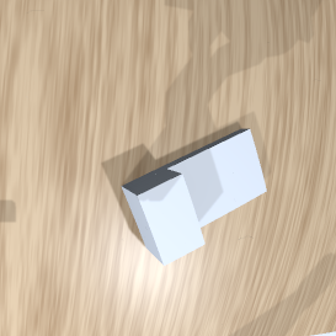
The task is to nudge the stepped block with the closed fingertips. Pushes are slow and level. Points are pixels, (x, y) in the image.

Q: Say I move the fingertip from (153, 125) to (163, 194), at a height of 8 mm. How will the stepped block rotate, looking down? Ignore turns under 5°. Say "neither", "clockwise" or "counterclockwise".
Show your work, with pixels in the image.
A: In the image, it goes mostly down.
The center of mass is at (187, 198).
The push's line passes left of the center of mass.
Pushing down, left of the center of mass, turns it counterclockwise.
Answer: counterclockwise
